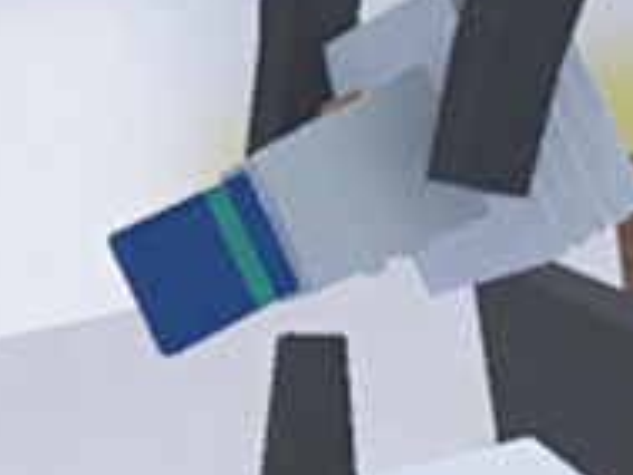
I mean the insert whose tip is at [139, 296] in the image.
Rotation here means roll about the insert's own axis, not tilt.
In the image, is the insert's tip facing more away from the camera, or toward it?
Toward
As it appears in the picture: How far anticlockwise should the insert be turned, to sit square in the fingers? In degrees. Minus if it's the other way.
-21
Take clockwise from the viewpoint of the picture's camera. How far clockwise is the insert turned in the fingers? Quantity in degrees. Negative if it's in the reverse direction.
-21
